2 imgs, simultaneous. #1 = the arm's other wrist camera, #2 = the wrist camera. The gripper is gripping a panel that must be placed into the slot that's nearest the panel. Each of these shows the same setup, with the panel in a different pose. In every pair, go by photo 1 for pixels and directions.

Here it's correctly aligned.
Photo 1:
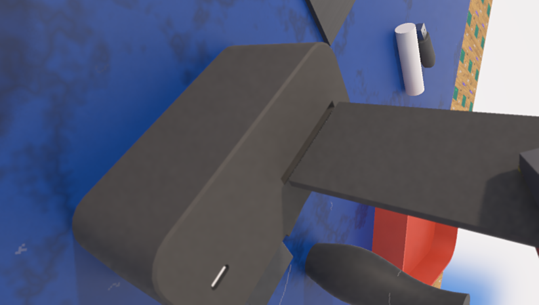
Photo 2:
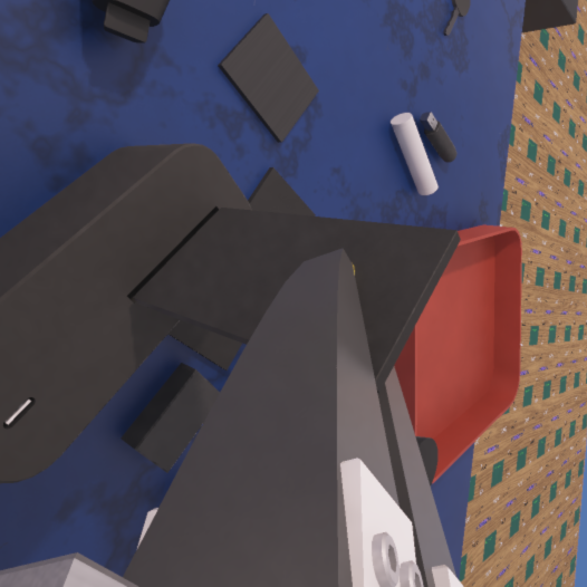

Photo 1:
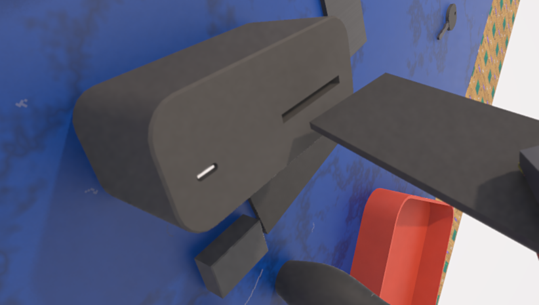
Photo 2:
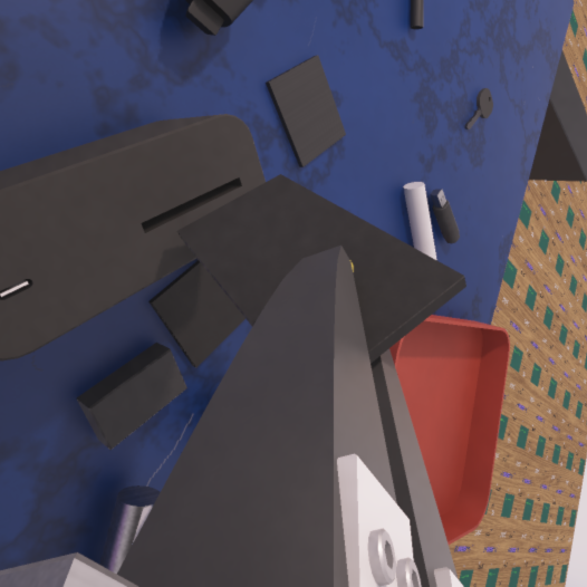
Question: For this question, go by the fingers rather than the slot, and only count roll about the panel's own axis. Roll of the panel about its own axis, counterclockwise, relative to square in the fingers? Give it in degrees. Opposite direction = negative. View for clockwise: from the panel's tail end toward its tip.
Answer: -9
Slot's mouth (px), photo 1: [313, 97]

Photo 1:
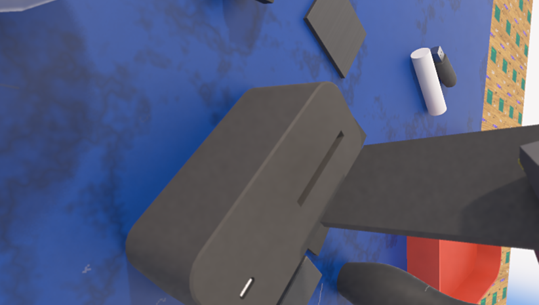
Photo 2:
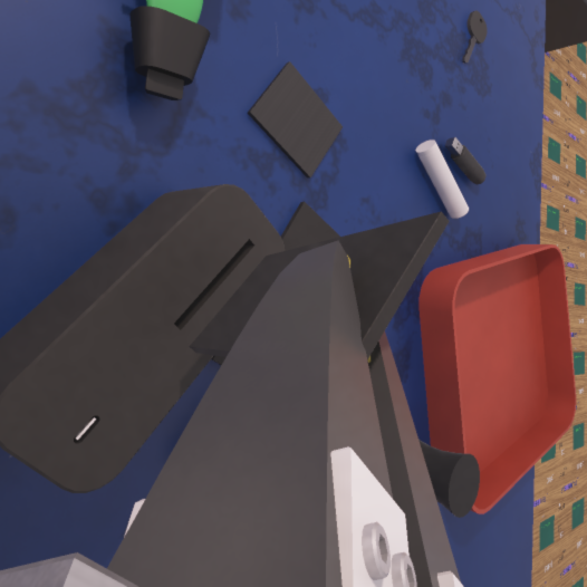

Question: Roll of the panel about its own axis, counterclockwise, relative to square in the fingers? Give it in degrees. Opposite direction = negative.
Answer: 0
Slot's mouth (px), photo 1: [322, 166]

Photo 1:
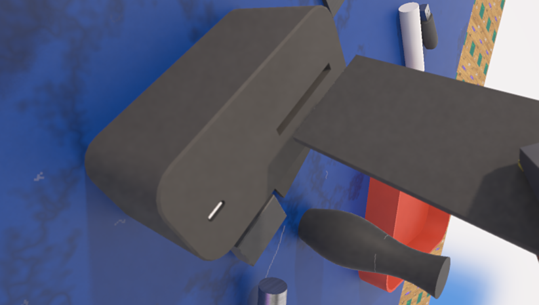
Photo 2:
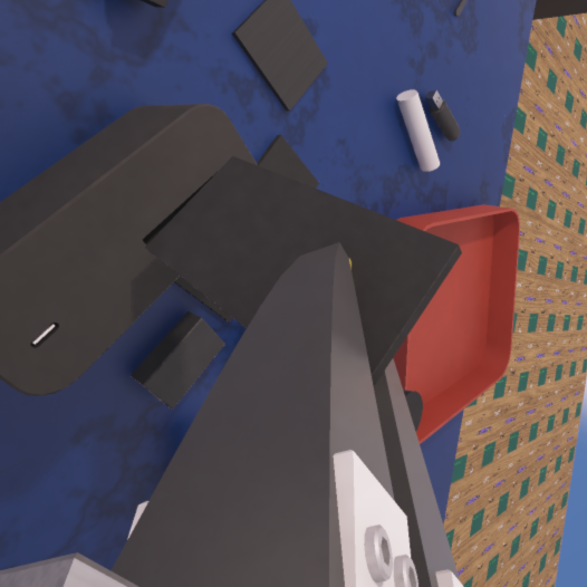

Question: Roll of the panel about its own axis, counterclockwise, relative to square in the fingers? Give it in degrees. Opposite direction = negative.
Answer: 8
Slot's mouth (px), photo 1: [305, 97]

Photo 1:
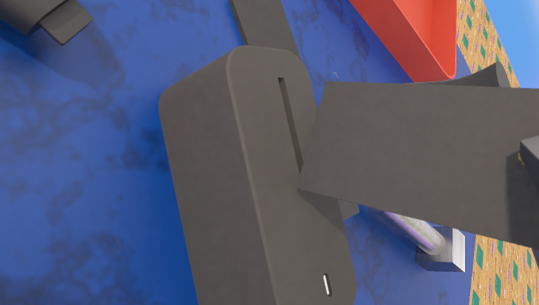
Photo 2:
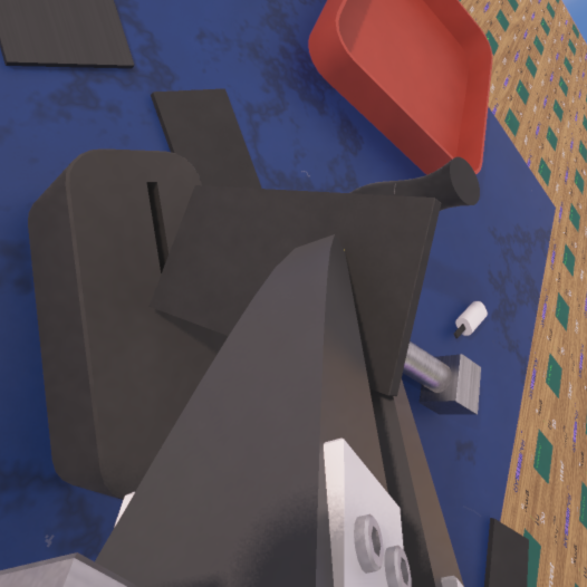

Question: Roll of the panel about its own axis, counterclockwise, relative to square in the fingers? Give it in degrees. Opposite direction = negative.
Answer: 28
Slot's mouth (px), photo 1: [292, 130]

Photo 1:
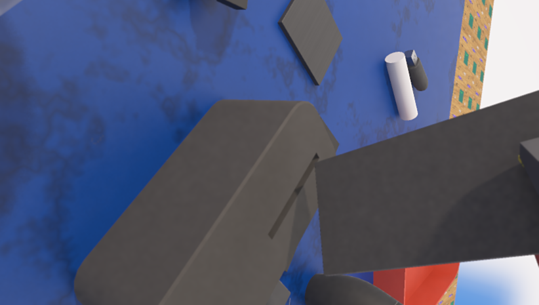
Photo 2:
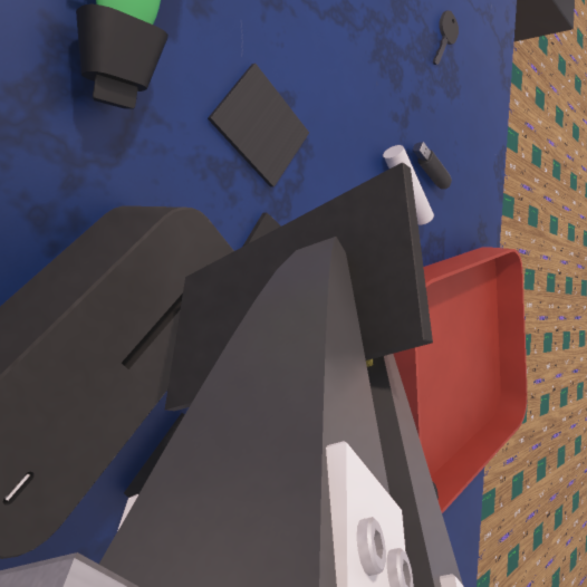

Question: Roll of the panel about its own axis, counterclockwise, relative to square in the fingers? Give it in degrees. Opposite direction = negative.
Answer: 23
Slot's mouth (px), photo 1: [295, 193]
